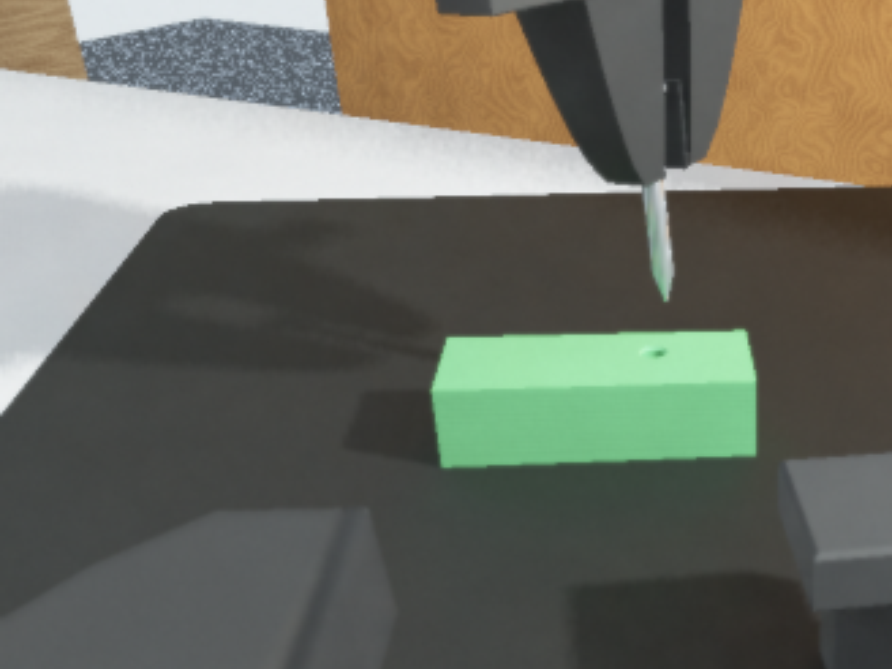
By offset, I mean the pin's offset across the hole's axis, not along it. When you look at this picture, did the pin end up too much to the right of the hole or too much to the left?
right

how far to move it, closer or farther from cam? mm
closer, 9.8 mm

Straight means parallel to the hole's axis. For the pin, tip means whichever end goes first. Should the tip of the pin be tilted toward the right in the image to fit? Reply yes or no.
no

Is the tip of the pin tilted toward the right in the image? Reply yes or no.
yes

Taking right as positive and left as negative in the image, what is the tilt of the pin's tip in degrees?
4°
